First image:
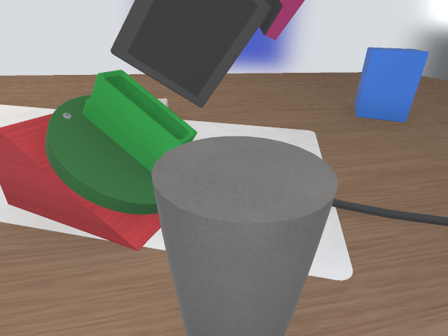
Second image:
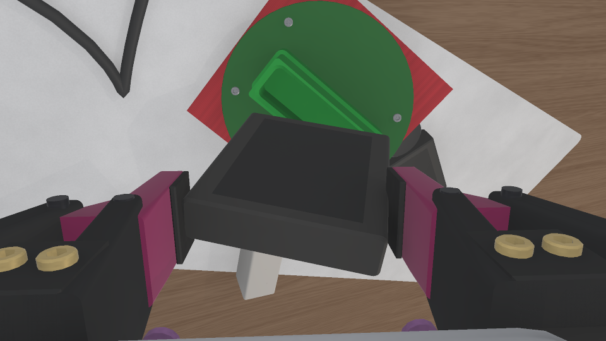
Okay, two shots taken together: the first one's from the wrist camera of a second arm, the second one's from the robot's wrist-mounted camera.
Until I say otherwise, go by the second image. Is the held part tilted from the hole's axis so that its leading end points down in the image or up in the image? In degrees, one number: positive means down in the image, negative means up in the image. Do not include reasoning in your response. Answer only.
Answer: -8.9

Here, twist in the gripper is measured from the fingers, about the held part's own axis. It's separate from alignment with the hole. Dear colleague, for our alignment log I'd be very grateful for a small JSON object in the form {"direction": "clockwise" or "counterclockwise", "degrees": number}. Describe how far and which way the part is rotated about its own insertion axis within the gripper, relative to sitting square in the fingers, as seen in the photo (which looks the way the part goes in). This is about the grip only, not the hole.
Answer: {"direction": "clockwise", "degrees": 5.9}

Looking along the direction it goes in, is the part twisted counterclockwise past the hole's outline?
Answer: Yes.

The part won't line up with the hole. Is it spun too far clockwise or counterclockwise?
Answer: It's spun 32.9° too far counterclockwise.

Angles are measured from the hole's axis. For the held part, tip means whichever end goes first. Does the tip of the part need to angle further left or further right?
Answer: Further left

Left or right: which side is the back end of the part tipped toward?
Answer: Left

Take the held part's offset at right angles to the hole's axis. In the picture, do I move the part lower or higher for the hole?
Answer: Move it higher in the picture.
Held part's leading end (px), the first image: x=160, y=79
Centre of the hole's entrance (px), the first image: x=149, y=104
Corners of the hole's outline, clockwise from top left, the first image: x=103, y=75, x=122, y=72, x=192, y=131, x=179, y=139
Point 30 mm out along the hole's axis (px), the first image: x=168, y=63
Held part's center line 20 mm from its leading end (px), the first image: x=177, y=50
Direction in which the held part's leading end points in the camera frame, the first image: [-0.59, 0.72, 0.38]
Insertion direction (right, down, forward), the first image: [-0.51, 0.65, 0.56]
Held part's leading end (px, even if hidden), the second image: x=317, y=138
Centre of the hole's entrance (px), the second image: x=318, y=123
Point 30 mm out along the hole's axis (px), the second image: x=317, y=141
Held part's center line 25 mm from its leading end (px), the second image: x=307, y=166
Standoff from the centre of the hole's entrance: 17.3 mm
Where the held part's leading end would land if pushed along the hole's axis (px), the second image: x=317, y=128
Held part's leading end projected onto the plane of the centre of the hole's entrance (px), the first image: x=149, y=102
